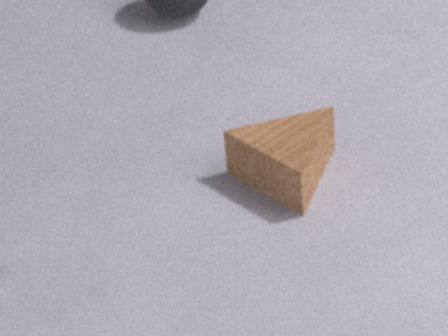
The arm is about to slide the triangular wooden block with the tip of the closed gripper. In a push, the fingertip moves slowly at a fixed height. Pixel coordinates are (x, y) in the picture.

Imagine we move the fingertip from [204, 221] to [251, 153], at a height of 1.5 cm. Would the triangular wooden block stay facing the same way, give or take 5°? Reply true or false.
false
